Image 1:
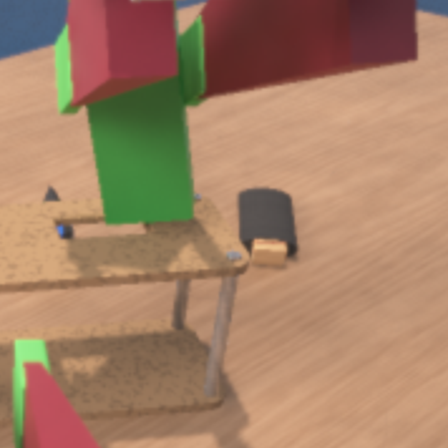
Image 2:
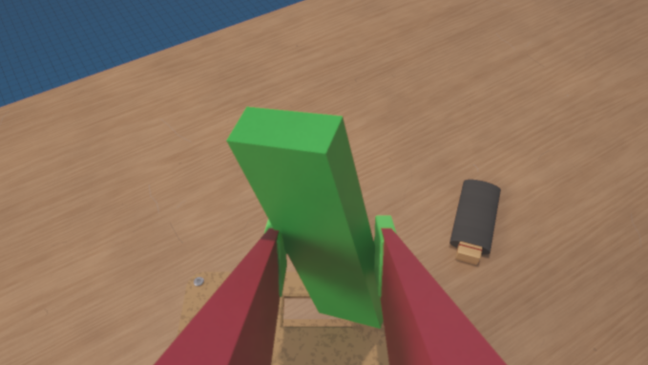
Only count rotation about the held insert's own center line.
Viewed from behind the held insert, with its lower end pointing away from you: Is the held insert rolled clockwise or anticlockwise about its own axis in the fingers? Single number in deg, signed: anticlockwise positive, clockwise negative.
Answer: -20
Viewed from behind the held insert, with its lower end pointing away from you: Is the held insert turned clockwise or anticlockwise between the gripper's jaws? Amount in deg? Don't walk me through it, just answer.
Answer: 20° clockwise
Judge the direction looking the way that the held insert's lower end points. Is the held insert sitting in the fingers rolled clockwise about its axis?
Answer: Yes
